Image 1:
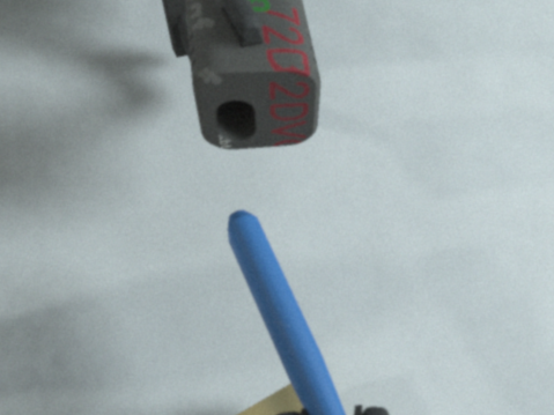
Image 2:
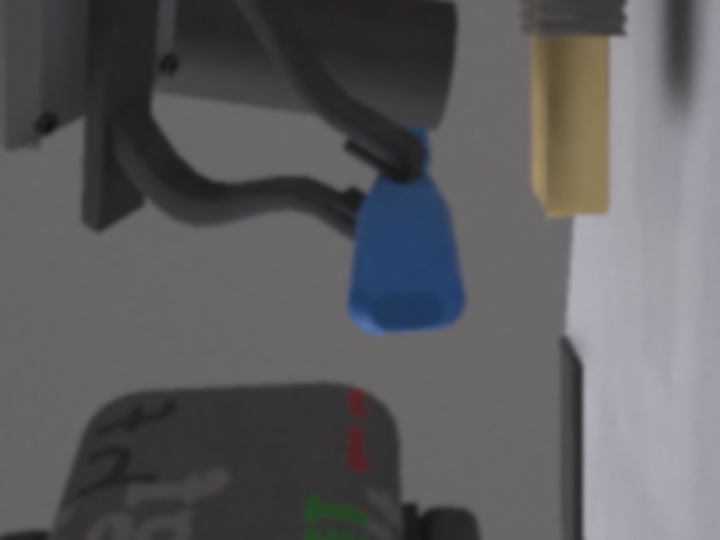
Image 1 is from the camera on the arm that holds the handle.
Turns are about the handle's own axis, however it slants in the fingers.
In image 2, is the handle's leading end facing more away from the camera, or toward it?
toward
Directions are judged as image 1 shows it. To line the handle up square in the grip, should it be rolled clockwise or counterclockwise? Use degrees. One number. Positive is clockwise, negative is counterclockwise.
-13
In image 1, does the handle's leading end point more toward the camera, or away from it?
away
